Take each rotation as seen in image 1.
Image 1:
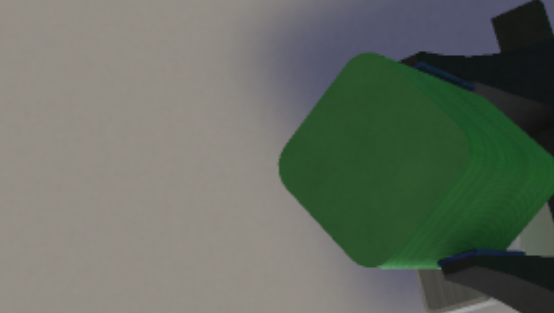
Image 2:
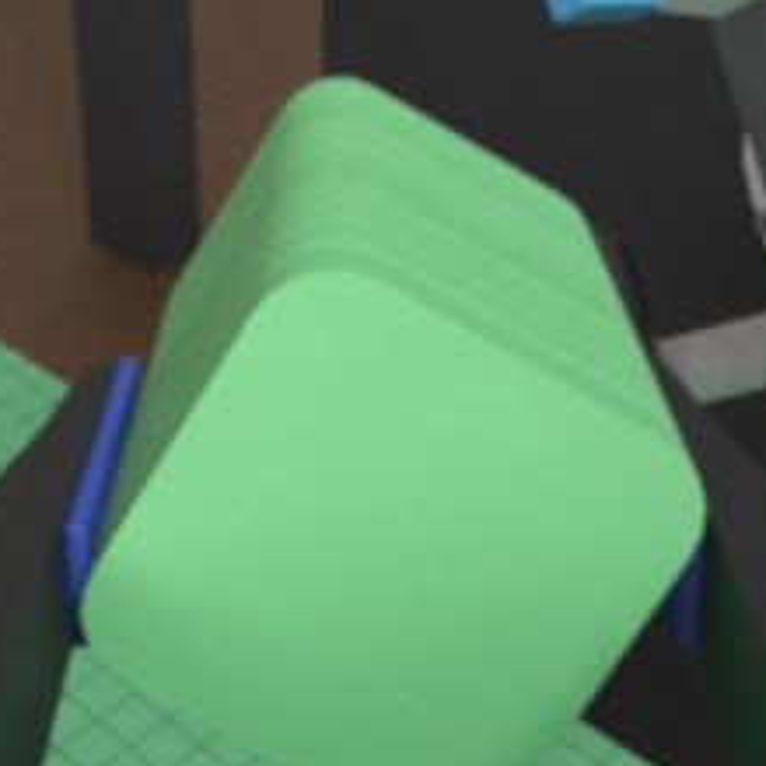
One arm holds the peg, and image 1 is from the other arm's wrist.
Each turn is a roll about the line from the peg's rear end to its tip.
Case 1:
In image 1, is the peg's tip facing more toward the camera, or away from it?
Toward

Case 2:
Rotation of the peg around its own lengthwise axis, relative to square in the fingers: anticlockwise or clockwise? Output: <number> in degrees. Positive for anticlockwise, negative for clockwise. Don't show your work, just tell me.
31
